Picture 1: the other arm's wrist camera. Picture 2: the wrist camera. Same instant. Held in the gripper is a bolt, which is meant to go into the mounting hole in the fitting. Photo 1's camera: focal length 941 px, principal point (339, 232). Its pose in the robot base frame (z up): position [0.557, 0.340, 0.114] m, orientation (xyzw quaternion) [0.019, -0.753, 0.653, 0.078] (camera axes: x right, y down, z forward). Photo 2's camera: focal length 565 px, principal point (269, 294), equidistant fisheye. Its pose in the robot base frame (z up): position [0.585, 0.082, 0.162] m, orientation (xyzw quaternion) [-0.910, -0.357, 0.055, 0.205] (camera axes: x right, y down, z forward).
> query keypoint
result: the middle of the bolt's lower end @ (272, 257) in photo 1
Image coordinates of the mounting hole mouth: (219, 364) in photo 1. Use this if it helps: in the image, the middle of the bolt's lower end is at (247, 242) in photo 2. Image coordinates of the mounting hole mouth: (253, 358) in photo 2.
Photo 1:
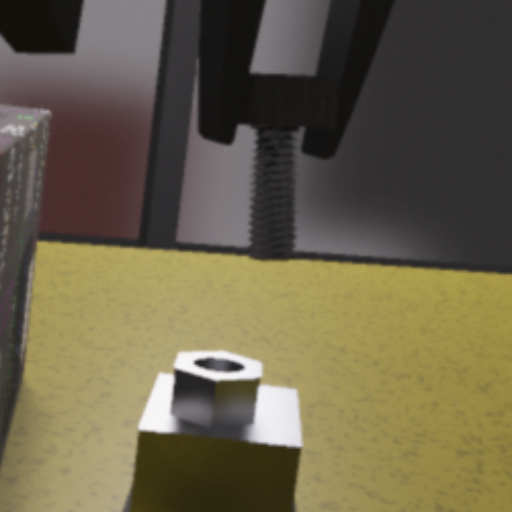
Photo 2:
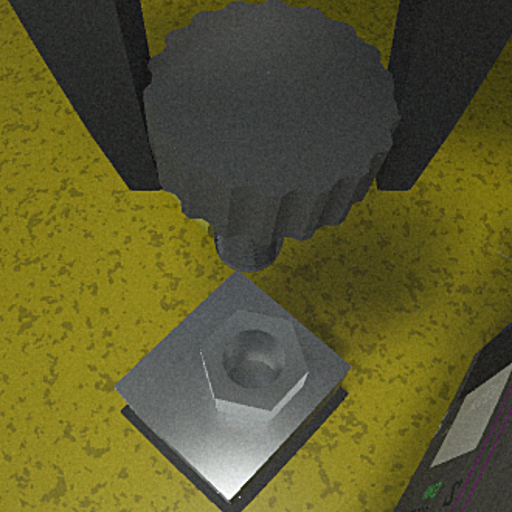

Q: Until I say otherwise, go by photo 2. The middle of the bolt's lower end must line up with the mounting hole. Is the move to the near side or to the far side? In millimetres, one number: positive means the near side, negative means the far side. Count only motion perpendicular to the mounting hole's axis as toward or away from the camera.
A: 11.7
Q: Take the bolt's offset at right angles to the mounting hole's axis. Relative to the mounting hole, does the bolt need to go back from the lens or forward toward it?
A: Forward toward the lens, 11.7 mm.
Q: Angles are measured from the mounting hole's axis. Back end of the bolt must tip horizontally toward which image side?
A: Left
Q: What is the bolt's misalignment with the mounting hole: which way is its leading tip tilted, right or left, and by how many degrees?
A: Left, 4 degrees
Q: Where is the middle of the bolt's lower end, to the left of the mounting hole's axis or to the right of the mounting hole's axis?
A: Left
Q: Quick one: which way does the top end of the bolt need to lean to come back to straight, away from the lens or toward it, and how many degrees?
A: Away from the lens, 5°
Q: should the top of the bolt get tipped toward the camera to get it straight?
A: no
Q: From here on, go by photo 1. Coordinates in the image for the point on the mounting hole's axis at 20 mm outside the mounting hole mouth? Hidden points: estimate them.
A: (229, 286)
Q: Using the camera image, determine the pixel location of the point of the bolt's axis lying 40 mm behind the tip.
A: (276, 88)
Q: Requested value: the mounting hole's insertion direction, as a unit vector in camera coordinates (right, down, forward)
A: [-0.14, 0.98, 0.14]
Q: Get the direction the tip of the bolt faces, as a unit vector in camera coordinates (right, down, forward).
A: [-0.03, 0.99, 0.12]
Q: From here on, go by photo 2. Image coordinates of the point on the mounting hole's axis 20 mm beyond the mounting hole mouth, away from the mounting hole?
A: (255, 325)
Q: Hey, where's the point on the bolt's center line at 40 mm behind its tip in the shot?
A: (272, 99)
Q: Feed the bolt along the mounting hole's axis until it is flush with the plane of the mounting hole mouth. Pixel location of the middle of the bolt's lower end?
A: (246, 308)
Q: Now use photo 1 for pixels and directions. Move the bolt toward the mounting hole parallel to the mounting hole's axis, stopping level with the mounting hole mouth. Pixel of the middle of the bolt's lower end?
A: (255, 378)
